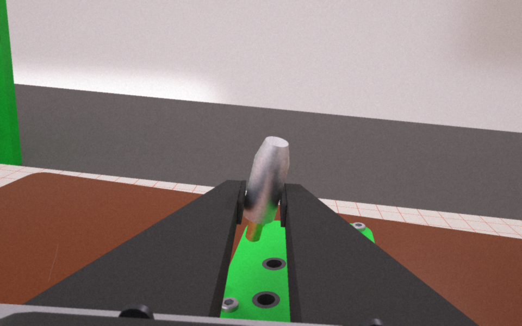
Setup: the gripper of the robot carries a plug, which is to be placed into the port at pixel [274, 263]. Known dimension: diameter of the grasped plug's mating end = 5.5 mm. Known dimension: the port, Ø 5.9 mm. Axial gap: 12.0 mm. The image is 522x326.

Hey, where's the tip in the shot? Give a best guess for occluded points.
(252, 238)
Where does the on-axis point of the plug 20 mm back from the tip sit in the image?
(263, 192)
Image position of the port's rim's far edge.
(273, 259)
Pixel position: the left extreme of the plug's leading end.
(247, 237)
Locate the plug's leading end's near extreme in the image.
(251, 241)
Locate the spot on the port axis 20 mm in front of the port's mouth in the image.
(272, 215)
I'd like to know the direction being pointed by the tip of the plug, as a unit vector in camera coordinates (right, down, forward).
[-0.21, 0.88, 0.43]
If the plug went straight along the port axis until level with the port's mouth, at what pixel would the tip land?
(253, 267)
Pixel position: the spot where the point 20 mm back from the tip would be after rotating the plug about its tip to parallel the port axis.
(250, 187)
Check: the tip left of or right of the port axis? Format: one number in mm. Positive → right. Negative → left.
-8
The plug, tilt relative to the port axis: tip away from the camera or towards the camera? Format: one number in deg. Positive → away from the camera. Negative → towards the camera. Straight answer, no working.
10
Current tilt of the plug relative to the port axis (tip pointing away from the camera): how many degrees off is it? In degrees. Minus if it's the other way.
10
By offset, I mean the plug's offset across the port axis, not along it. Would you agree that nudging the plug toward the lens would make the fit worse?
Yes
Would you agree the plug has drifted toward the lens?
Yes
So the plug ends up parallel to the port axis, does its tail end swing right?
no
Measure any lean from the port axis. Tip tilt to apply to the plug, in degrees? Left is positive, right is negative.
-14°
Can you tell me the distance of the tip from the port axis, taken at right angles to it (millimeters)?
8
